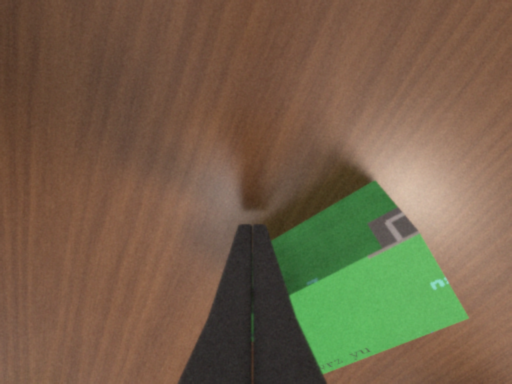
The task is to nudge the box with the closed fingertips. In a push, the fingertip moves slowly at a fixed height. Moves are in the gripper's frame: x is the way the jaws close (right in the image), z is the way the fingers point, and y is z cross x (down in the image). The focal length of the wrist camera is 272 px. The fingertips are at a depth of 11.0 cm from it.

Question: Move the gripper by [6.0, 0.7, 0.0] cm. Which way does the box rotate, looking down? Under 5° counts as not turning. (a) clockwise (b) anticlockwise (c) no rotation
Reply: a
